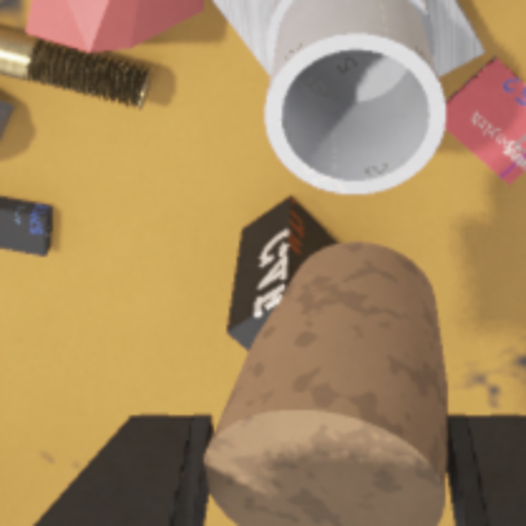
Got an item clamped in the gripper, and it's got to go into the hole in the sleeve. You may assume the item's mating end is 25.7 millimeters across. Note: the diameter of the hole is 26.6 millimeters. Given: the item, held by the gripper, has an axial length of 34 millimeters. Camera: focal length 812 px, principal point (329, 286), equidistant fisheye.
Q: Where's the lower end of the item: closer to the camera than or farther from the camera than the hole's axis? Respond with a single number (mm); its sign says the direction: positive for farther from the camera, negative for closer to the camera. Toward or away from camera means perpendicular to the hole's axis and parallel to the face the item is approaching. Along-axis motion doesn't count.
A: 7

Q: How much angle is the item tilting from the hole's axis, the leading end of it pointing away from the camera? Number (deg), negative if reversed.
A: 1.1

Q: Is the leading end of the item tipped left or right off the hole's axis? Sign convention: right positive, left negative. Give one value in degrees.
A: 9.4

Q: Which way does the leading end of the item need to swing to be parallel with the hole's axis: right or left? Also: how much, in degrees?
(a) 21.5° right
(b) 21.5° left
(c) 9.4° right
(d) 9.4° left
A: d

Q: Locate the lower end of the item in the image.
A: (363, 301)

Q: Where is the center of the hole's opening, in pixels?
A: (355, 118)

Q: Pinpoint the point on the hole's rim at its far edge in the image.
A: (359, 181)

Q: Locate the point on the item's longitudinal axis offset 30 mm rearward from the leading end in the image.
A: (328, 466)

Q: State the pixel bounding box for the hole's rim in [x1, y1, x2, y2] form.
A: [281, 49, 429, 181]

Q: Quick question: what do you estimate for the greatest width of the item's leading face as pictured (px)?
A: 145 px

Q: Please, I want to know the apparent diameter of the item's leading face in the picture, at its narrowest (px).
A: 111 px

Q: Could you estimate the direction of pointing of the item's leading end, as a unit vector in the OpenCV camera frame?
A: [0.16, -0.61, 0.77]

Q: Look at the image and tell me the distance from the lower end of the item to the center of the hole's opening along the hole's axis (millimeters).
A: 42 mm

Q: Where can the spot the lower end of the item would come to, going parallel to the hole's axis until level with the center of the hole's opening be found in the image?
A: (355, 154)

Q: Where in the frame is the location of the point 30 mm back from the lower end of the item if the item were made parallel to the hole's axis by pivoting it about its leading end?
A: (371, 470)
